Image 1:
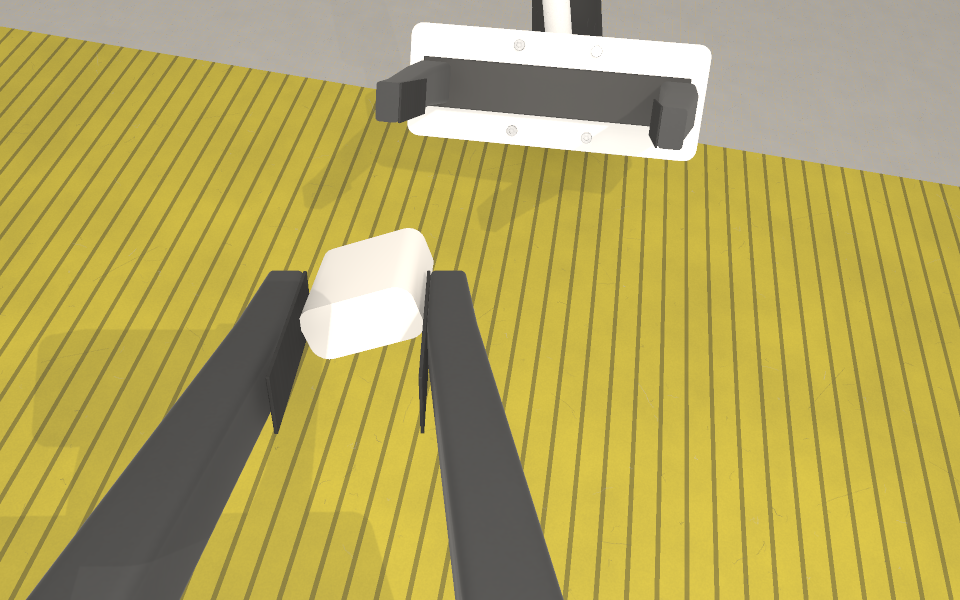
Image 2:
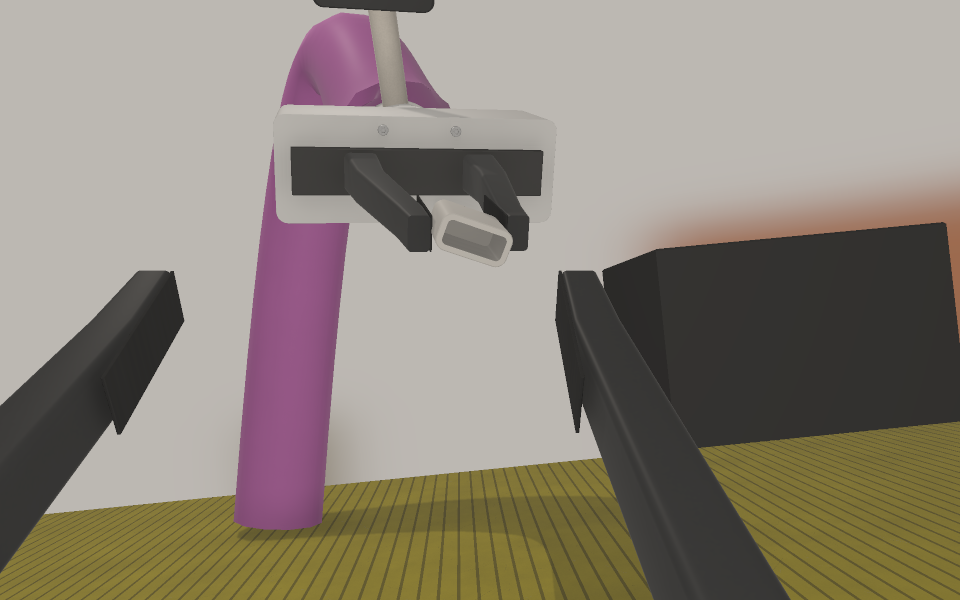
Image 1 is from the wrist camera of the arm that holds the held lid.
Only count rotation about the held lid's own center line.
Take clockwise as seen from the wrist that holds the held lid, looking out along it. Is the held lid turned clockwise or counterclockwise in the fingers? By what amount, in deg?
Counterclockwise, 19°
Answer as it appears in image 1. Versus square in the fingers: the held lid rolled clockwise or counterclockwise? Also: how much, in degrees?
Counterclockwise, 19°
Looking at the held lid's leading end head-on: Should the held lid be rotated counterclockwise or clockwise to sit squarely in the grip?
Counterclockwise
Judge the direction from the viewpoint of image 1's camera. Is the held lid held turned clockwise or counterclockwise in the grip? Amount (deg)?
Counterclockwise, 19°
